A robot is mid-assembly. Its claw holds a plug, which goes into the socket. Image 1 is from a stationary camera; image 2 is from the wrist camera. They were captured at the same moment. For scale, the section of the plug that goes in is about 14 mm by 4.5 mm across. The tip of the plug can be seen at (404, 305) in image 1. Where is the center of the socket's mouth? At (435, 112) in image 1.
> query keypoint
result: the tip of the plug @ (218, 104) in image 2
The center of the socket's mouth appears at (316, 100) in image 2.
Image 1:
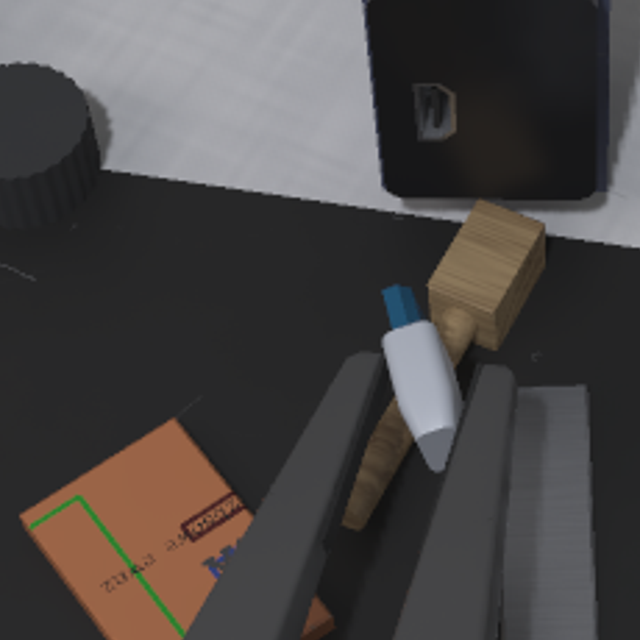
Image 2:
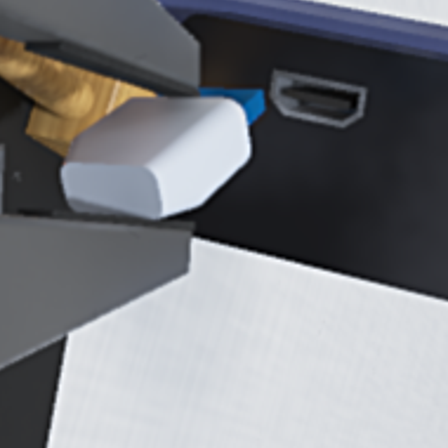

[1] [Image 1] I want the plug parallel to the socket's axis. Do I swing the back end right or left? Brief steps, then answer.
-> Tip at (404, 305)
20 mm back along its center line: (431, 406)
If it were straight, that would be at (398, 409)
The difference has a component of 33.3 px right
At about 6.18 px/mm, that's 33.3 / 6.18 = 5.4 mm
Its back end leans asin(5.4 / 20) = 16° that way, so its tip points left
Answer: left

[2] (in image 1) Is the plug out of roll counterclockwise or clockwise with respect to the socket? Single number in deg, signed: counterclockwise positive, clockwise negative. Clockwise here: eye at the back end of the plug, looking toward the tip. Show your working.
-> Across its tip, its midline runs from (391, 310) to (417, 301)
Matched to the socket, that would run from (391, 308) to (417, 302)
So it's rolled about 11° counterclockwise
Answer: 11

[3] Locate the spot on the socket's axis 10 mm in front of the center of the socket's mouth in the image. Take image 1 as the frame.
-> (432, 157)

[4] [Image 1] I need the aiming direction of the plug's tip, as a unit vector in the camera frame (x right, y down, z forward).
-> [-0.27, -0.76, 0.59]

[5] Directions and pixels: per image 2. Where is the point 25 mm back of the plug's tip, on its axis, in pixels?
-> (125, 179)

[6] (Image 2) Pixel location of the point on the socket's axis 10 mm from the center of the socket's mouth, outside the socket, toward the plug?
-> (295, 105)

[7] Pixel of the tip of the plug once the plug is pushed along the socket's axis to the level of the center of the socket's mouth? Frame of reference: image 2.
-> (320, 80)

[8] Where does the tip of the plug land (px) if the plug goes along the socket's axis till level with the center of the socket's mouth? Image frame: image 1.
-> (417, 111)
